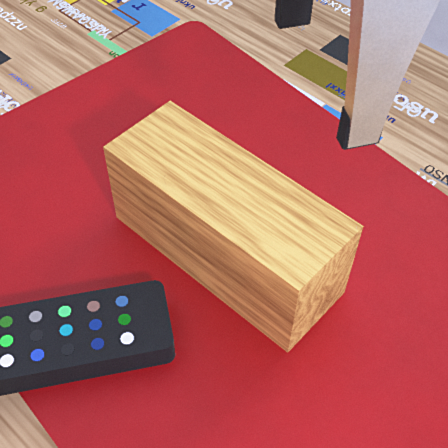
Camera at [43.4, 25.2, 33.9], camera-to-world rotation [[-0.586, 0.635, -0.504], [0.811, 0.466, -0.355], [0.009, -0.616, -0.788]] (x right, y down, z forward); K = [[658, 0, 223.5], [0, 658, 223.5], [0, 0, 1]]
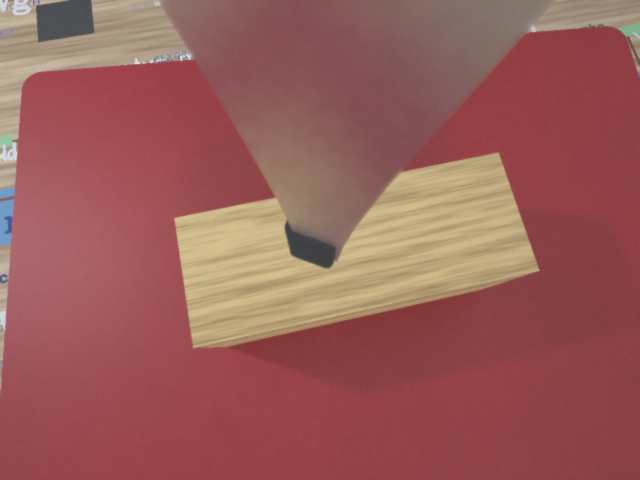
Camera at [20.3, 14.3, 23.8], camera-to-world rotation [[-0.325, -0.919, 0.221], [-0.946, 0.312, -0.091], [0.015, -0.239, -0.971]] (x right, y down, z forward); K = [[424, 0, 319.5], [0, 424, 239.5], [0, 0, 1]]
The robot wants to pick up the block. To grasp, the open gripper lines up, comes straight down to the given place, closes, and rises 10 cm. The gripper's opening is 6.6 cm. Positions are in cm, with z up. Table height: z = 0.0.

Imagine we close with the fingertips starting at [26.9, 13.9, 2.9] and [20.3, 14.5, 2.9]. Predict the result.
It's held firmly, and lifts cleanly.
